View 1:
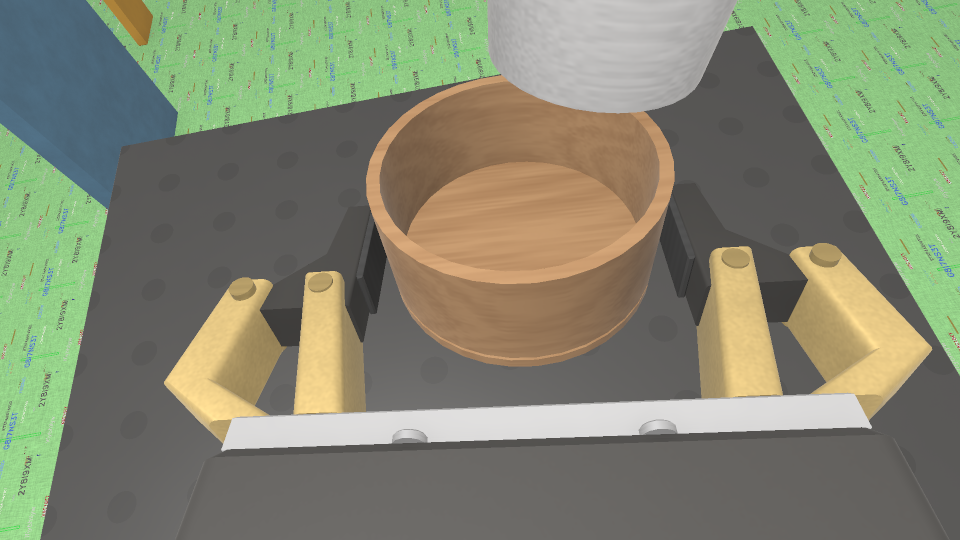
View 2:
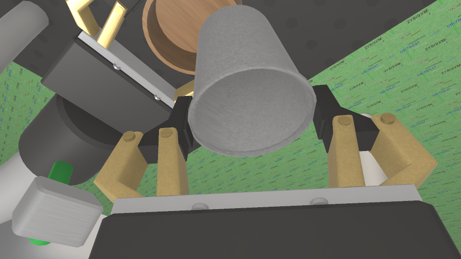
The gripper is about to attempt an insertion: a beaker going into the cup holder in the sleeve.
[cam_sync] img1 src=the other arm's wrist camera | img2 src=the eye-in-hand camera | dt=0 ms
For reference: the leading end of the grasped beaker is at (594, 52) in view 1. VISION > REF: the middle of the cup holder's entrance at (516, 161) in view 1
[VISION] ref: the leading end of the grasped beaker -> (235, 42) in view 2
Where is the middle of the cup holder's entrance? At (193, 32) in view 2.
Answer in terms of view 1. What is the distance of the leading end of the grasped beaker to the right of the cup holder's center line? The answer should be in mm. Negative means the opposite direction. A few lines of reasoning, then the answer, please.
Leading end at (594, 52), cup holder at (516, 161)
Gap along the axis ≈ 11.1 mm
Pushed straight in, it lands at (590, 99)
Its miss has a component of 72.7 px to the right
Scale that way ≈ 4.81 px/mm
Offset = 72.7 / 4.81 = 15.1 mm
=> 15.1
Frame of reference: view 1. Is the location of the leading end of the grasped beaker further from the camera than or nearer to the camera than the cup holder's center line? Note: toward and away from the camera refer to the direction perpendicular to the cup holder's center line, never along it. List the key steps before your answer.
View 1: leading end at (594, 52), cup holder at (516, 161)
View 2: leading end at (235, 42), cup holder at (193, 32)
Let g be the gap along the axis, d the offset away from view 1's camera, and s the offset to the right in view 1
s ≈ 15.1 mm
In view 1 it looks 20.7 mm out along the axis: 0.75 g + 0.66 d - 0.06 s = 20.7
In view 2 it looks -1.6 mm out along the axis: 0.44 g - 0.72 d + 0.53 s = -1.6
Solving: g = 11.1 mm, d = 20.1 mm
=> Further
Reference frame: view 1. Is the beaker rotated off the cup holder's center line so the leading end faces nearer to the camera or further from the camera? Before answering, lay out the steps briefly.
Leading end at (594, 52)
10 mm back along its center line: (604, 1)
If it were straight, that would be at (598, 3)
The difference has a component of 1.6 px further from the camera
At about 2.65 px/mm, that's 1.6 / 2.65 = 0.6 mm
Its tail end leans asin(0.6 / 10) = 3° that way, so its leading end points nearer to the camera
=> Nearer
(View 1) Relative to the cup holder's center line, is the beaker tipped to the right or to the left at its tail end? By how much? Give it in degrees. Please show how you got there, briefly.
Leading end at (594, 52)
10 mm back along its center line: (604, 1)
If it were straight, that would be at (598, 3)
The difference has a component of 6.5 px to the right
At about 5.4 px/mm, that's 6.5 / 5.4 = 1.2 mm
Its tail end leans asin(1.2 / 10) = 7° that way, so its leading end points to the left
=> Right, 7°
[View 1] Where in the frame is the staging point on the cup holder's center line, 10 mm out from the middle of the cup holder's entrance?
(514, 120)
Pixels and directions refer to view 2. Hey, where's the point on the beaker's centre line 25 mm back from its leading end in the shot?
(241, 68)
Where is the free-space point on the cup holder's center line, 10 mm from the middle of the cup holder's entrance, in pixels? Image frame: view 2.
(191, 40)
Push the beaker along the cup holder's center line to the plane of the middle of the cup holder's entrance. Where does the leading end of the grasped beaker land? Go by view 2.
(235, 33)
